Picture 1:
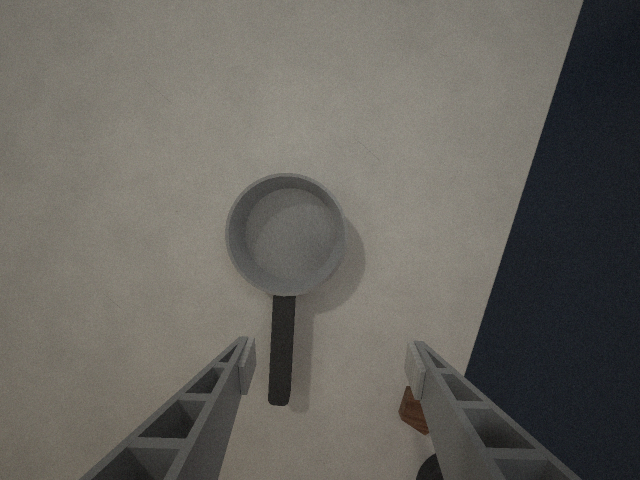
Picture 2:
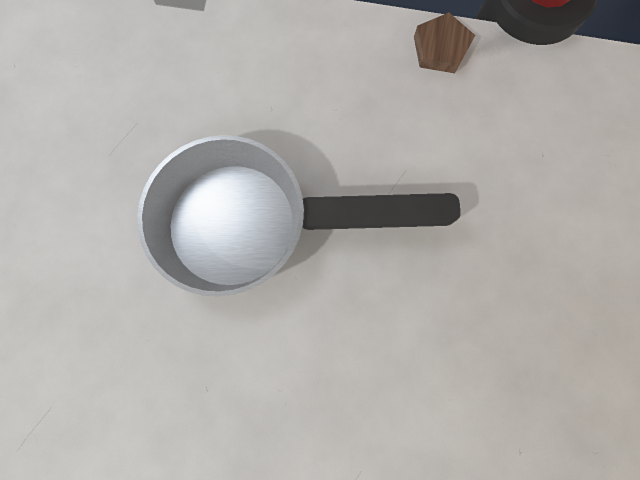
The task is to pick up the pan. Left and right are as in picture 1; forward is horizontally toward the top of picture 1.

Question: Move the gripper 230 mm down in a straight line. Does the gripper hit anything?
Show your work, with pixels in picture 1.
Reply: Path of the gripper's tip: [330, 352] to [326, 264]
Height above the table: 220 mm to -10 mm
After 214 mm, a finger hits the pan at [295, 291].
Answer: Yes.
